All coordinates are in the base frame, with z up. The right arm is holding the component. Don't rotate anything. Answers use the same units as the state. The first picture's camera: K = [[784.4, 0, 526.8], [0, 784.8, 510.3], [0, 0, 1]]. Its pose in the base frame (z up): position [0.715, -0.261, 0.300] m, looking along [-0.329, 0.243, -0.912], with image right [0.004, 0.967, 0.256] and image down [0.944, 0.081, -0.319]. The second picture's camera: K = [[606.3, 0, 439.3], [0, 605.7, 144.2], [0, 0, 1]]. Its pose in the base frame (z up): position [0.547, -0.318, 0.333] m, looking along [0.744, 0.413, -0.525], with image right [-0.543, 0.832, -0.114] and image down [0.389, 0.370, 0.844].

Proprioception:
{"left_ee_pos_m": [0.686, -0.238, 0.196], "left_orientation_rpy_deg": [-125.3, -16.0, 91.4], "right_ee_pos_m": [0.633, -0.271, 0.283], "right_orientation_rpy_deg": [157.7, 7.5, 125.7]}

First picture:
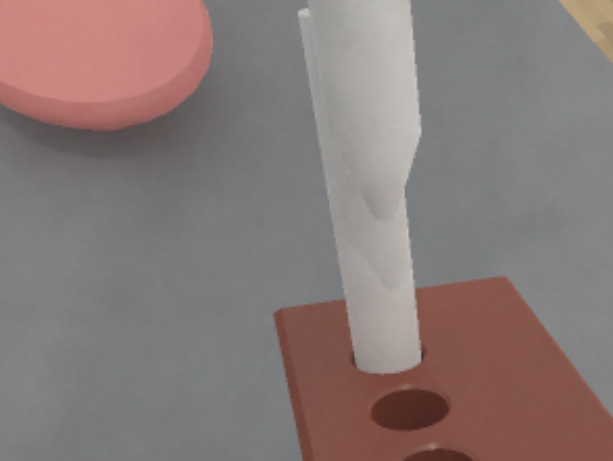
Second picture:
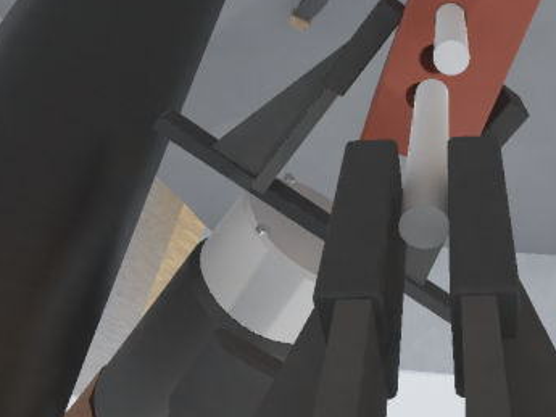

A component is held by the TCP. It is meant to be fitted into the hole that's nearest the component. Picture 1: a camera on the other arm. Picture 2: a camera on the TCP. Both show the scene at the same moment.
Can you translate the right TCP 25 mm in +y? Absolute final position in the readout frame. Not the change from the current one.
[0.633, -0.246, 0.283]
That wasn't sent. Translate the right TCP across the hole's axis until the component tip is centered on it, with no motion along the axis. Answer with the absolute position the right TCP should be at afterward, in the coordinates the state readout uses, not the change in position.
[0.633, -0.271, 0.283]
